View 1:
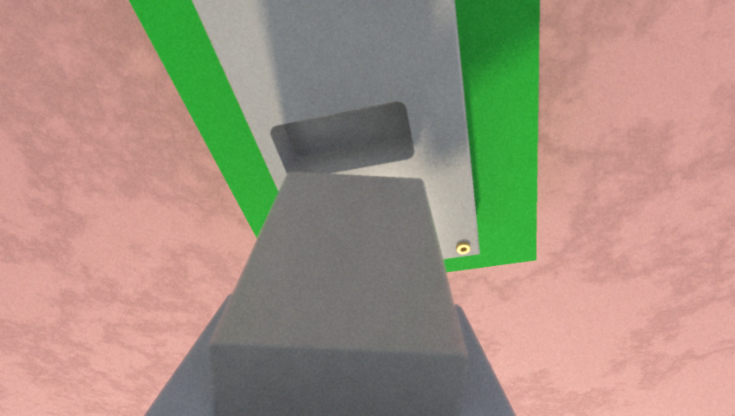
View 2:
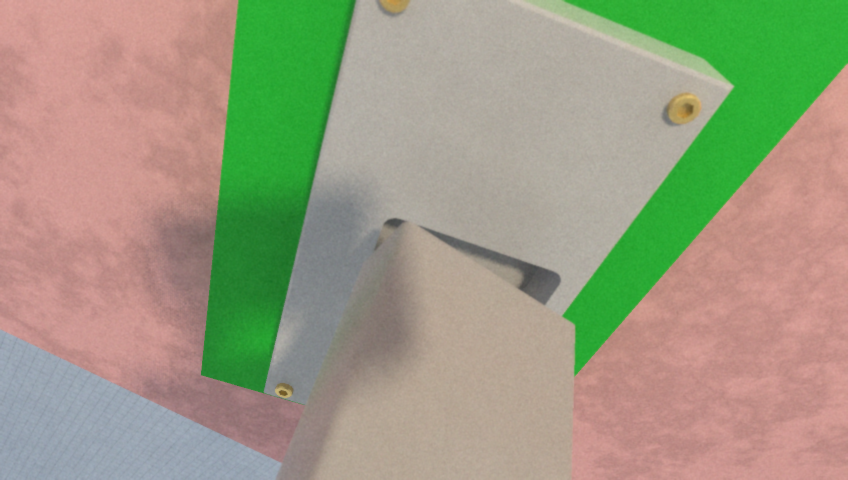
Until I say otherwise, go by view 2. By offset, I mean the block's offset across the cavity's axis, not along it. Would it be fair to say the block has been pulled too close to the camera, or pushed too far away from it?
pulled
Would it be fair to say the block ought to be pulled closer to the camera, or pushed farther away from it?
pushed
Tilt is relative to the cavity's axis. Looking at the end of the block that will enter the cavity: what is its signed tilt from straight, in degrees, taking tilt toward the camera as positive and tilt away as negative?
10°
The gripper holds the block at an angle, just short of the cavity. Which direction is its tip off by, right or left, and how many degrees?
Right, 7 degrees
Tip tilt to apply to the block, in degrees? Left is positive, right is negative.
+7°
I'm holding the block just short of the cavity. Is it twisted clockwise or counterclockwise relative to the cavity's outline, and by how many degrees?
Clockwise, 16 degrees.
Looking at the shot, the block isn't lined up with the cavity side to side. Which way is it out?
Right
